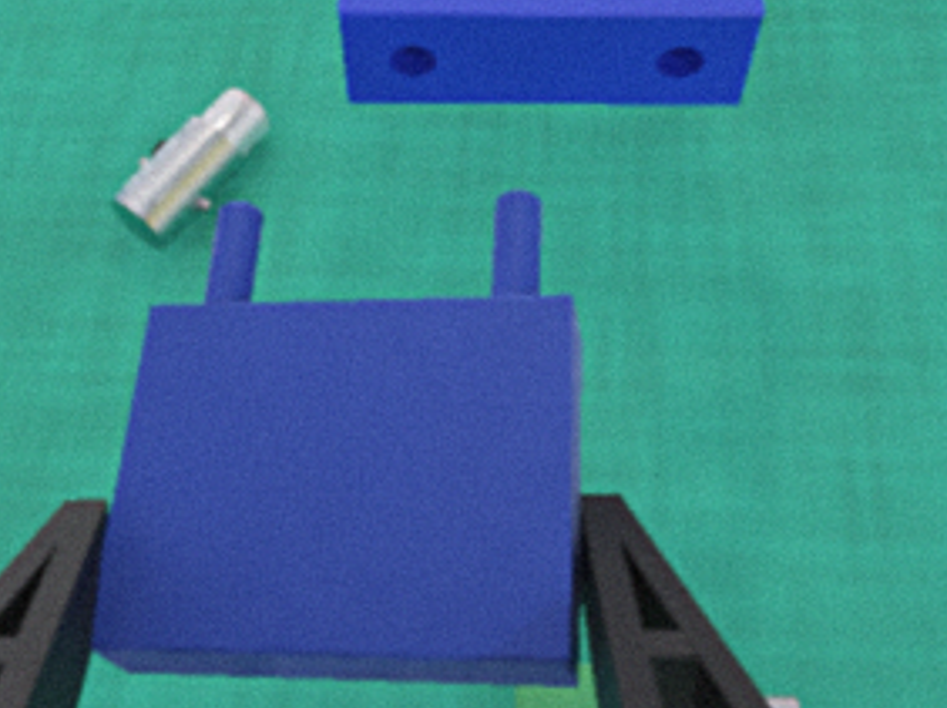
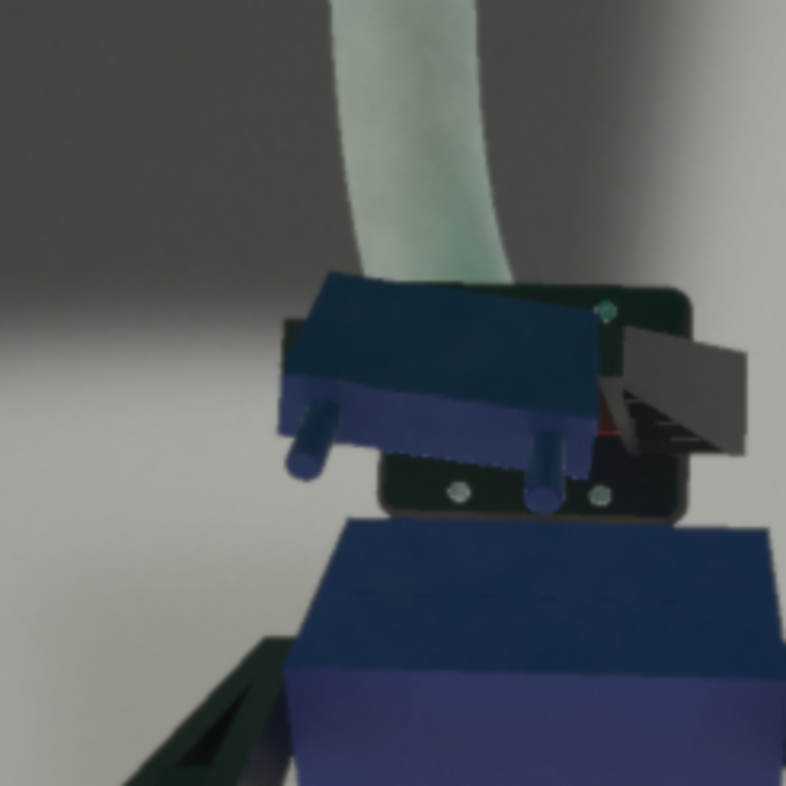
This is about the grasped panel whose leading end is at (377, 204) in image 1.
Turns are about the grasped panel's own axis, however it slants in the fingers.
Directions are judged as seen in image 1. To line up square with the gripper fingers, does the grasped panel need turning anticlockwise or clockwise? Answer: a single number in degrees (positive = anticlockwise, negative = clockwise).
-10
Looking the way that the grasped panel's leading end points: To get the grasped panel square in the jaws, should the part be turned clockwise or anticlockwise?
Clockwise
